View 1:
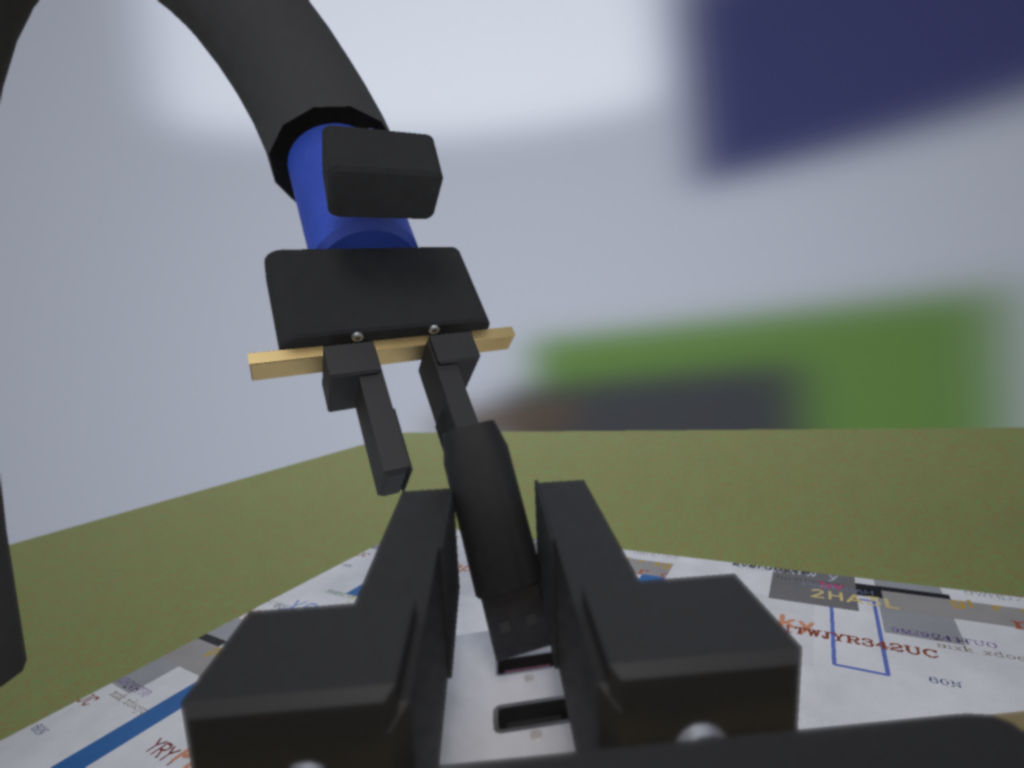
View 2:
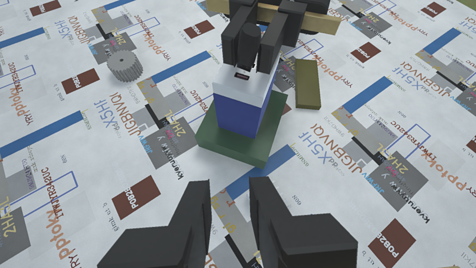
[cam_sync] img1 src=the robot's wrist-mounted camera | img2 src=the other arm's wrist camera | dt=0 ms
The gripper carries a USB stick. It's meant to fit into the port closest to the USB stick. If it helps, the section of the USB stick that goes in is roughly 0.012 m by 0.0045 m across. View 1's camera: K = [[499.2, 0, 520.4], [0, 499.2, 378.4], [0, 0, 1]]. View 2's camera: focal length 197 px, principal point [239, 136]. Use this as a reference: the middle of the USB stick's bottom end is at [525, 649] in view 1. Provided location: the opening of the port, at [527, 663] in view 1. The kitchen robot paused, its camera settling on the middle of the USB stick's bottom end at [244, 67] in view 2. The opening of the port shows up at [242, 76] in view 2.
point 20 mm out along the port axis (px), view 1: [516, 570]
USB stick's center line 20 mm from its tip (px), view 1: [499, 548]
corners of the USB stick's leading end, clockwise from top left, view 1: [496, 654], [553, 637], [555, 644], [496, 662]
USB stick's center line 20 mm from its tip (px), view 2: [247, 54]
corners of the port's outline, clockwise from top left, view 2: [236, 72], [249, 76], [248, 80], [234, 76]
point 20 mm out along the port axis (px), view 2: [243, 58]
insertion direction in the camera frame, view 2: [-0.02, 0.42, 0.91]
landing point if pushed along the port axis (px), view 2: [243, 72]
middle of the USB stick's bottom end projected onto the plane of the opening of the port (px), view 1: [528, 677]

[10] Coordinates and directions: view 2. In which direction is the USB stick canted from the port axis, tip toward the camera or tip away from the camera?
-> away

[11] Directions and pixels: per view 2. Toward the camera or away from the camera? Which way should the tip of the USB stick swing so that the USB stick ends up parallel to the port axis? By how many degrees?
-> toward, 16 deg

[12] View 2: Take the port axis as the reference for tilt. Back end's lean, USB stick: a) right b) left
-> a

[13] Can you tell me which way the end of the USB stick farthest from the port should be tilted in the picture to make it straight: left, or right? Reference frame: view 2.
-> Left

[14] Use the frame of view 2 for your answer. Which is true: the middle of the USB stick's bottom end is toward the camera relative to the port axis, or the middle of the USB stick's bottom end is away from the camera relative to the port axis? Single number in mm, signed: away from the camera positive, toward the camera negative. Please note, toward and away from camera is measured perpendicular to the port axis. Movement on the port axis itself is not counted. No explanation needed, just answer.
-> 4

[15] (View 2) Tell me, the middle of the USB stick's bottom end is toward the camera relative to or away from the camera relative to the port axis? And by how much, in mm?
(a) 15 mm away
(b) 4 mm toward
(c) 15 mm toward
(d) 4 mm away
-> d

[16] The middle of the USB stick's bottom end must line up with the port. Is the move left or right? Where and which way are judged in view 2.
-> left

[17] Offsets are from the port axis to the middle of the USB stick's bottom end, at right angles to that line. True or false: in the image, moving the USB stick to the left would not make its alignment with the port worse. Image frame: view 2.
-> True

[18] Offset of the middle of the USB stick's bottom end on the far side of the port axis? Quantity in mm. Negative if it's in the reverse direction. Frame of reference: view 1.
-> -5

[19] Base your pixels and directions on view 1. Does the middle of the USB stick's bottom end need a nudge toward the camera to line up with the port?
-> no
